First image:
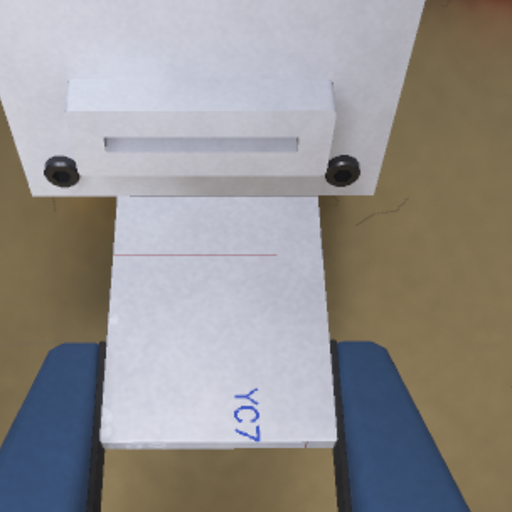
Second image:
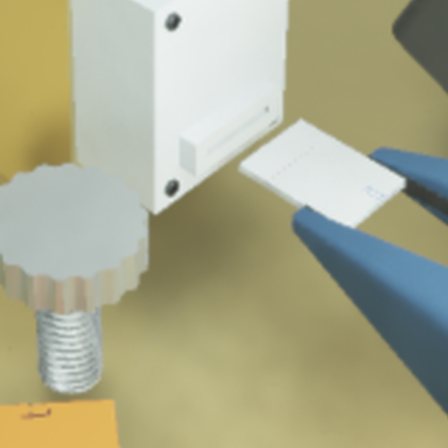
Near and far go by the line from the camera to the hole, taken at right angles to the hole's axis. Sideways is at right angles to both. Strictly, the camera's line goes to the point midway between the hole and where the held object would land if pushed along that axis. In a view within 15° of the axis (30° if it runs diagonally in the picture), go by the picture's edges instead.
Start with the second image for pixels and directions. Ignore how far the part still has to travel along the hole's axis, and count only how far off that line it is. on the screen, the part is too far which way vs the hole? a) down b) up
b

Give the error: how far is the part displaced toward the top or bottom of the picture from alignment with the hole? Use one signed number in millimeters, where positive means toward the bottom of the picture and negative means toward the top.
-1.2 mm

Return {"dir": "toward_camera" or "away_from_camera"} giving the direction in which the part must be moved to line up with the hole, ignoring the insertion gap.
{"dir": "toward_camera"}

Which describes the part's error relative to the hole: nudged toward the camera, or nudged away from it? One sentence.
It's nudged away from the camera.

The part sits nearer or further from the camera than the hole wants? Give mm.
Further, 1.7 mm.
